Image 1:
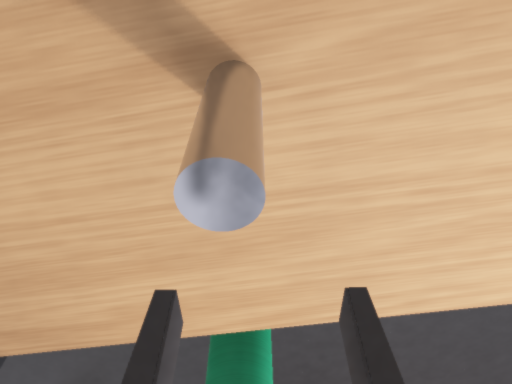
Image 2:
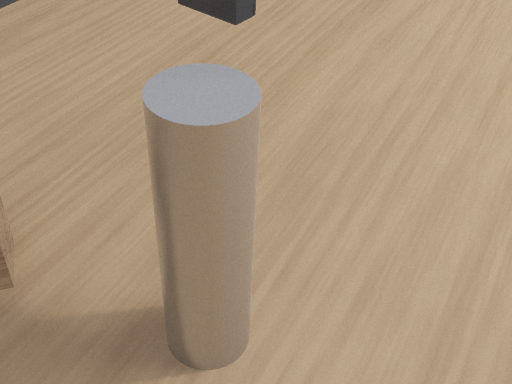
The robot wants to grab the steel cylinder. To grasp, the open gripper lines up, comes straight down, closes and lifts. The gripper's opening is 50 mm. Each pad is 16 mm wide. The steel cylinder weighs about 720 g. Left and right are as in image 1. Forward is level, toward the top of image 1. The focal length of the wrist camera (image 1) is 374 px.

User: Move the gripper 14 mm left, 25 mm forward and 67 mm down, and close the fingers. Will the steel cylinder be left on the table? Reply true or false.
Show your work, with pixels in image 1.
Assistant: Open fingertips: (166, 134) and (286, 132)
Their height above the table: 77 mm
Way in: clear.
The fingers overlap it by 34 mm from their tips.
Width at the pads: 32 mm
Once gripped, the pads press on it head-on.
Weight: about 720 g
Center of mass: (228, 128), 9 mm horizontally from the middle of where it's gripped
The pads can hold that.
Answer: false

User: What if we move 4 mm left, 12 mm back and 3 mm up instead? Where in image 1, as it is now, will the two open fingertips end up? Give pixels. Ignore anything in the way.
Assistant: (170, 336) and (326, 335)

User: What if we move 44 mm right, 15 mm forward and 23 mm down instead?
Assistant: (316, 222) and (464, 220)

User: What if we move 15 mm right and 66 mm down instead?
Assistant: (236, 186) and (346, 184)

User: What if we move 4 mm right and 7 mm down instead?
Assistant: (194, 288) and (348, 286)

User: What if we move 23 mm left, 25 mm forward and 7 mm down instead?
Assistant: (93, 230) and (267, 227)

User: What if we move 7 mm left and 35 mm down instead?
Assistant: (177, 232) and (306, 230)

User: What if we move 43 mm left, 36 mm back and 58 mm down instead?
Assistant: (120, 255) and (221, 254)
